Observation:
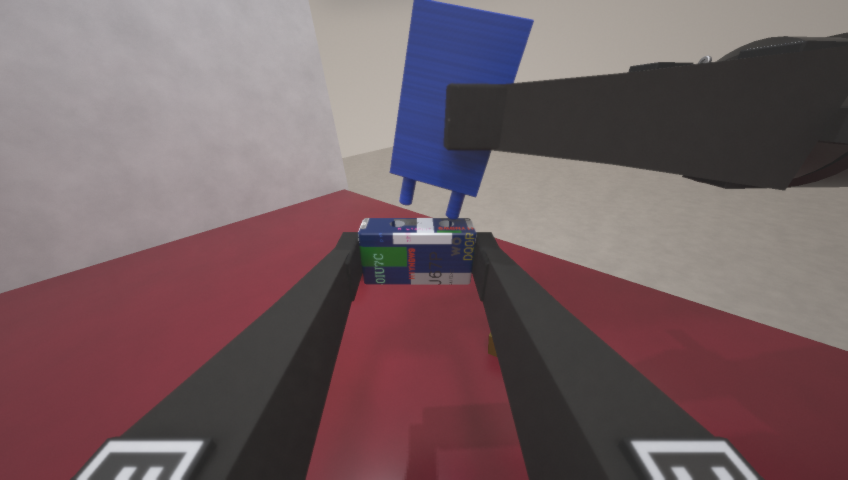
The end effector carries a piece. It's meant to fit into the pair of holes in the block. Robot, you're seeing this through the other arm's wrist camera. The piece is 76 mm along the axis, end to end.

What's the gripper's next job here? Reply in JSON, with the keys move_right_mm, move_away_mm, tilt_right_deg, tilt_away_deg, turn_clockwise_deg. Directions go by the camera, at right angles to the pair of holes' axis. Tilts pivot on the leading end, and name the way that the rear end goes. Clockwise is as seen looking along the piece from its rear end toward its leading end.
{"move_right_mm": -3.1, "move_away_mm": -4.4, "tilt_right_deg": -11, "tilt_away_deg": 2, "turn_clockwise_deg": -16}
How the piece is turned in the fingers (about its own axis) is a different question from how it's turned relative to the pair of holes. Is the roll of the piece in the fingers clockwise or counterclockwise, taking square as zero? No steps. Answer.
Clockwise
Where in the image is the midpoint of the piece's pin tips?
[428, 209]
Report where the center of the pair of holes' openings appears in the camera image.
[421, 223]
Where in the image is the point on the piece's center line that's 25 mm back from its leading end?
[440, 159]
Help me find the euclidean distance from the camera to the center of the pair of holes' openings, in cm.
13.4 cm
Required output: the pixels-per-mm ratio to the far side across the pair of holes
0.9
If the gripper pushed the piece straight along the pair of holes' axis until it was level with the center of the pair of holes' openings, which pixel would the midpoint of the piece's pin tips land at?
[428, 220]
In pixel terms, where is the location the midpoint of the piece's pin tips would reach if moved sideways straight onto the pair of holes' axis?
[421, 213]
